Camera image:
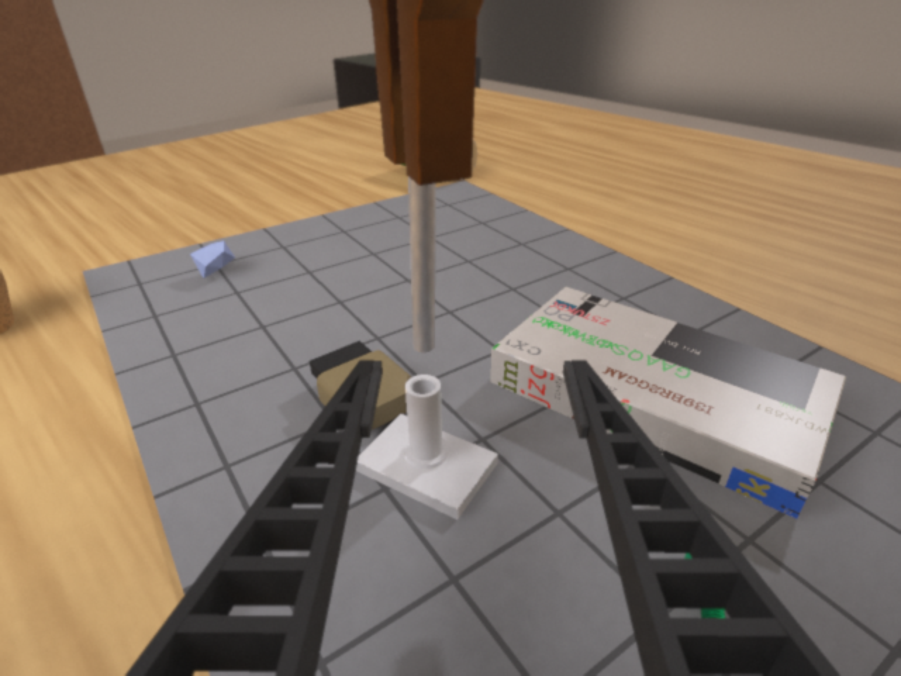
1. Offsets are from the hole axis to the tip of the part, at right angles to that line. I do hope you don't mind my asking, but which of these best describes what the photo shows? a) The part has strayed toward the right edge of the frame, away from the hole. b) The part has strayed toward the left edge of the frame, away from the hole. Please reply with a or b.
a

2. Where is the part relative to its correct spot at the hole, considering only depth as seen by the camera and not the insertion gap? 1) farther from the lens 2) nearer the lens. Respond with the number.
1

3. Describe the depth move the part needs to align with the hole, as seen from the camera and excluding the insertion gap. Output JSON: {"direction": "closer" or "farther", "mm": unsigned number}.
{"direction": "closer", "mm": 6}

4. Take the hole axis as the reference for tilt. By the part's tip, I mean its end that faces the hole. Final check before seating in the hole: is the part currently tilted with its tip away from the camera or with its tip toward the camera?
It is tilted with its tip 5° away from the camera.

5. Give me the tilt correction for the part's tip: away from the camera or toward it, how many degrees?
Toward the camera, 5°

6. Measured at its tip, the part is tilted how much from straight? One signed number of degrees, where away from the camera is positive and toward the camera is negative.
+5°
